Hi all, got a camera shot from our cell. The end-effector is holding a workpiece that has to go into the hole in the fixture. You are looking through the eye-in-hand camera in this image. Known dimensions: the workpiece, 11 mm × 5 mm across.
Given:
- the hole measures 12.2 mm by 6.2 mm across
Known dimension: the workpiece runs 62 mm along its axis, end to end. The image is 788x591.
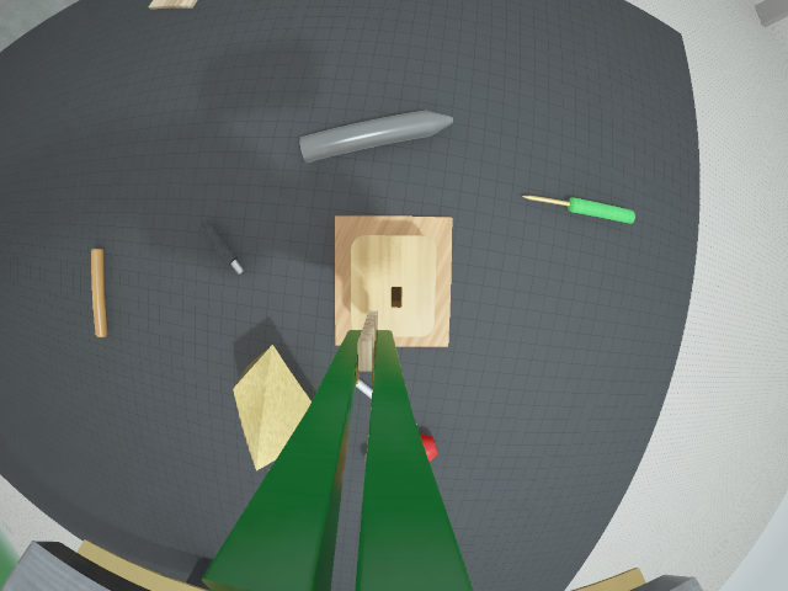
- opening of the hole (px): [396, 297]
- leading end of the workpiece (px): [373, 320]
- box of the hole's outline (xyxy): [390, 286, 401, 307]
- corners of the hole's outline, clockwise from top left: [391, 286], [401, 286], [401, 307], [390, 307]
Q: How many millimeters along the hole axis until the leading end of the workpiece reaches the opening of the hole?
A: Hard to tell from nearly end-on: about 5 to 25 mm. A side view would help.
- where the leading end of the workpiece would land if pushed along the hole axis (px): [374, 314]
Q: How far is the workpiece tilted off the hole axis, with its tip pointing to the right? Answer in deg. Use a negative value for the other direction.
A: 0
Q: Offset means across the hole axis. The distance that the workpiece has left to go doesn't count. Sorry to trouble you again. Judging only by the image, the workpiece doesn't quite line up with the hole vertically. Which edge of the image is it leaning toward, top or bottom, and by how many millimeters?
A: Bottom, 10.3 mm
